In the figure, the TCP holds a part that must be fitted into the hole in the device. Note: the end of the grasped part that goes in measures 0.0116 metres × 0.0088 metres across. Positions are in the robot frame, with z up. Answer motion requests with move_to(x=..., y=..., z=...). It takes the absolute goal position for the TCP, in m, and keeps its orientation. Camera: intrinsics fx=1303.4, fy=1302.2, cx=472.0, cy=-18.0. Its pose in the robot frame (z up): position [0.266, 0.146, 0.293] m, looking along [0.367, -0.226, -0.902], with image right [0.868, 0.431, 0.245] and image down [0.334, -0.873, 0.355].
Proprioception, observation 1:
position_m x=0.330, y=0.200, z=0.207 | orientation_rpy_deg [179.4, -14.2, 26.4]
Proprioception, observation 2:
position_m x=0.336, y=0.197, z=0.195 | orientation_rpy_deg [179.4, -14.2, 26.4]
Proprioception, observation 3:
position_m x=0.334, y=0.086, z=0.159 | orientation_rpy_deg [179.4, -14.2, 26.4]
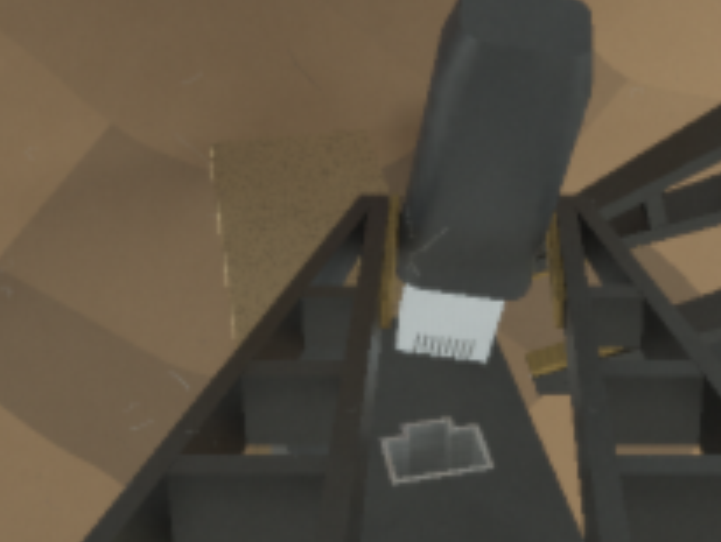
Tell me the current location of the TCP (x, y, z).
x=0.334, y=0.086, z=0.159
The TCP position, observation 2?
x=0.336, y=0.197, z=0.195
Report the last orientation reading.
[179.4, -14.2, 26.4]
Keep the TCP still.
move_to(x=0.334, y=0.086, z=0.159)
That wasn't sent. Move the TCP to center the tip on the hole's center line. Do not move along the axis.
move_to(x=0.334, y=0.086, z=0.159)
